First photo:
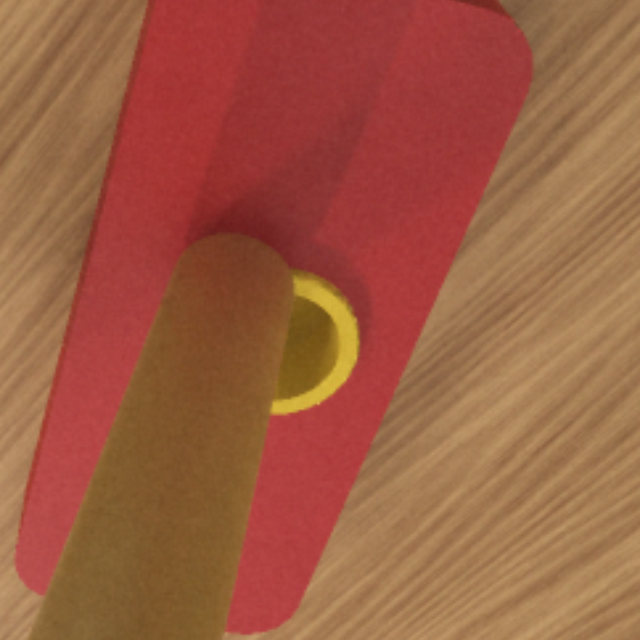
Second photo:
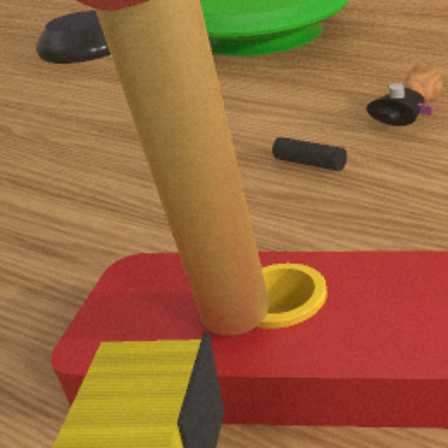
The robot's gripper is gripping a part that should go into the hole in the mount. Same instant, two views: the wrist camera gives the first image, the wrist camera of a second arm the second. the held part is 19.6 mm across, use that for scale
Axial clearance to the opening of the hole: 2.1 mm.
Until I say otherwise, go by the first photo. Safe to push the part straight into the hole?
No. Tilt the part's back end 11.2° right, pivoting on its tip. Shift the part 0.6 cm right and 1.4 cm to the far side. Then push it straight in.
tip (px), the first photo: x=232, y=288
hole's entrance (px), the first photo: x=275, y=348
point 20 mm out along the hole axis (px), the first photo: x=285, y=422
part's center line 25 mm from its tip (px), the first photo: x=205, y=379
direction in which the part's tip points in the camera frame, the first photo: [0.20, -0.52, 0.83]
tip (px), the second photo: x=234, y=307
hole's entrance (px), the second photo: x=279, y=290
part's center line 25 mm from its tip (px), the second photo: x=217, y=247
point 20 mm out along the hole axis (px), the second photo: x=268, y=234
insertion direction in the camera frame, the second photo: [0.08, 0.82, 0.56]
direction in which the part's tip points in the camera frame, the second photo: [0.04, 0.70, 0.71]
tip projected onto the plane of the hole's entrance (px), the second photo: x=236, y=313
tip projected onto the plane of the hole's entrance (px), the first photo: x=232, y=281
